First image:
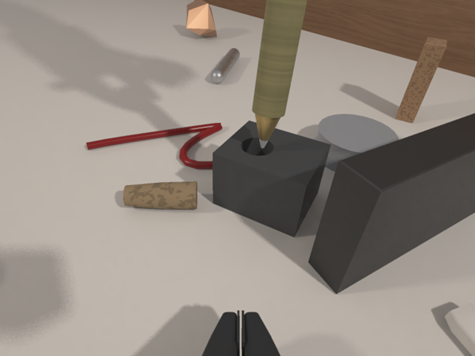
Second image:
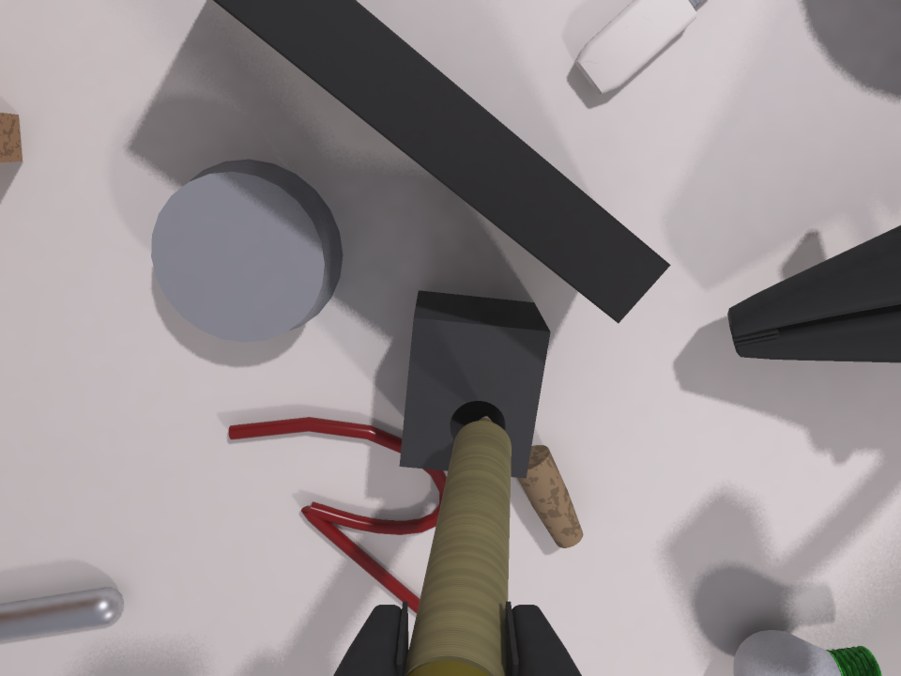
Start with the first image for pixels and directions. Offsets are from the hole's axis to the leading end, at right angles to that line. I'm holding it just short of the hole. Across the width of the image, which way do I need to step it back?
To the left.
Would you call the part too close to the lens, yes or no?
Yes
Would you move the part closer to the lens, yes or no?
No
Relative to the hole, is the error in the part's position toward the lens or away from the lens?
Toward the lens
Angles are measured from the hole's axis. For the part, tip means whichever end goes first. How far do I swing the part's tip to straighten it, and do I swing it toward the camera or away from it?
6°, away from the camera
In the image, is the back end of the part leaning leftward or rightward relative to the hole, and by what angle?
Rightward, 3°
